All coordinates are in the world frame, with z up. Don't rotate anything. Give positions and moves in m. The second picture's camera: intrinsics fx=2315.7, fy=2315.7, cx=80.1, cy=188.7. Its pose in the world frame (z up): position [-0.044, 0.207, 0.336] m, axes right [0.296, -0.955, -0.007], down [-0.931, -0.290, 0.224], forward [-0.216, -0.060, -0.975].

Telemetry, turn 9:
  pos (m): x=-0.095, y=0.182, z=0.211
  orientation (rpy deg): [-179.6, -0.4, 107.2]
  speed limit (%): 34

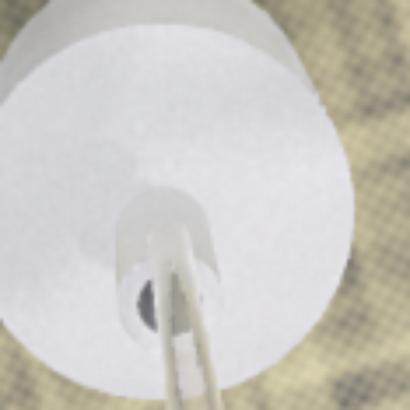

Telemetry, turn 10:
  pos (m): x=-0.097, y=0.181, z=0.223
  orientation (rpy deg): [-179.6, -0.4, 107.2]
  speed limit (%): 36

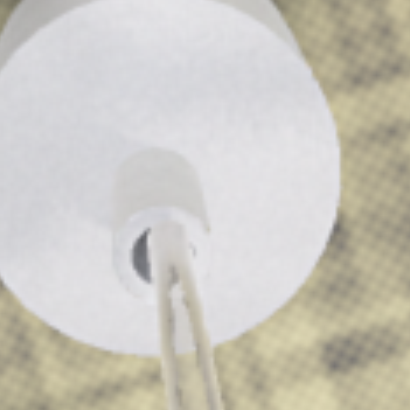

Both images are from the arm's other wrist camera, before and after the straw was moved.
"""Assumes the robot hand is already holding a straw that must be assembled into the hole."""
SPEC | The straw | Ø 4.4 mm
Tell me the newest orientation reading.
[-179.6, -0.4, 107.2]
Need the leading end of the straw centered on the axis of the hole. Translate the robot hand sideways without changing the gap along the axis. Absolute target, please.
x=-0.102, y=0.180, z=0.223
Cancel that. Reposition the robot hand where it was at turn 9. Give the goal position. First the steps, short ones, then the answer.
Now at x=-0.097, y=0.181, z=0.223
Move by x=0.002, y=0.001, z=-0.012
x: -0.097 + 0.002 = -0.095
y: 0.181 + 0.001 = 0.182
z: 0.223 - 0.012 = 0.211
Final answer: x=-0.095, y=0.182, z=0.211
